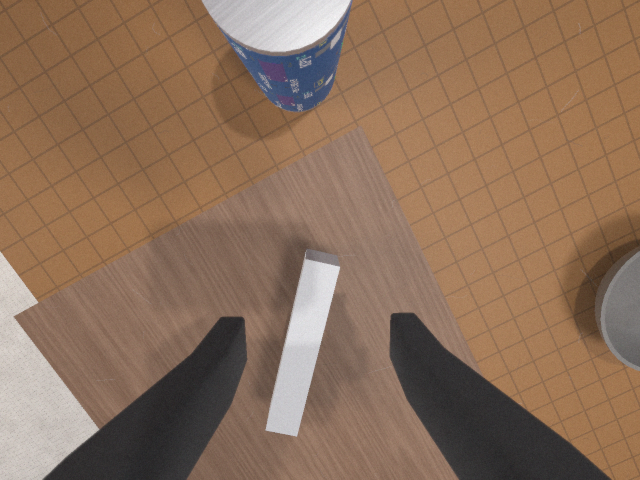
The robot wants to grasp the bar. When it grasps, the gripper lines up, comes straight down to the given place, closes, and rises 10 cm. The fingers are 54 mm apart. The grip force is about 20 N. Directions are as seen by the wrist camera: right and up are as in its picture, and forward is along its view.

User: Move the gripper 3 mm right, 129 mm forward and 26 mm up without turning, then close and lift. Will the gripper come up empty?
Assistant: No

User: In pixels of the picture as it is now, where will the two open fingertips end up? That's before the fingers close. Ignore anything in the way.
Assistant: (286, 255) and (359, 253)

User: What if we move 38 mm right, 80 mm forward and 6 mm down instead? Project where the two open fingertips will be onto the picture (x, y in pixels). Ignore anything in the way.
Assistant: (336, 311) and (426, 309)

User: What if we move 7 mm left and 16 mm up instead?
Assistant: (228, 296) and (372, 293)

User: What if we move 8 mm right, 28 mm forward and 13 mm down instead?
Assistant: (276, 351) and (395, 349)

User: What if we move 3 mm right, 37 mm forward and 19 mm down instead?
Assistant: (268, 357) and (381, 354)

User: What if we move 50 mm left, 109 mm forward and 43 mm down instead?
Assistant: (205, 358) and (284, 356)

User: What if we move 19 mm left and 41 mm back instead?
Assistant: (141, 384) and (349, 379)
